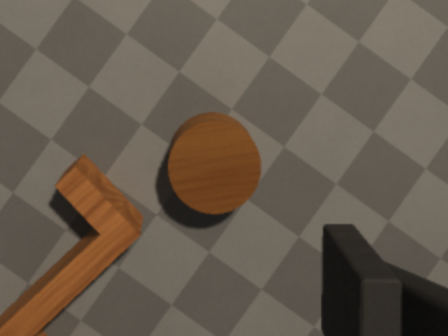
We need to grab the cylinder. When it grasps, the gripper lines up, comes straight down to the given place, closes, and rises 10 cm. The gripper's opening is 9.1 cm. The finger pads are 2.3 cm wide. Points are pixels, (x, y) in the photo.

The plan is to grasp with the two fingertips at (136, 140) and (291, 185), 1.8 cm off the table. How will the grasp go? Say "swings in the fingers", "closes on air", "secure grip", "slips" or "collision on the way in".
secure grip
